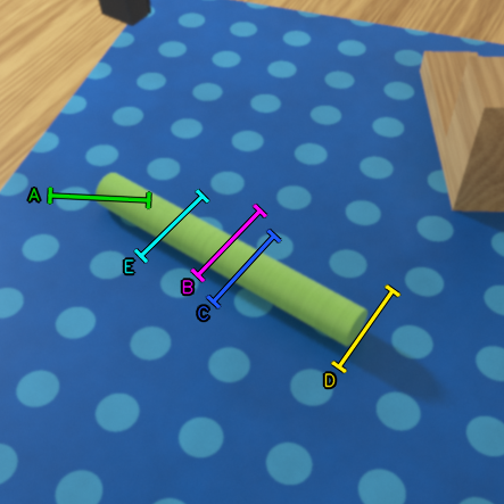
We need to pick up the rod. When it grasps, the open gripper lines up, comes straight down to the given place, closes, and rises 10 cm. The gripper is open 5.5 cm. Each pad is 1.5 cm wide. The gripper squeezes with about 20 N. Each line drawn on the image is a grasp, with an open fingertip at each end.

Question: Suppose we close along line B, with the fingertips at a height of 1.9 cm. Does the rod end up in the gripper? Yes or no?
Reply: No
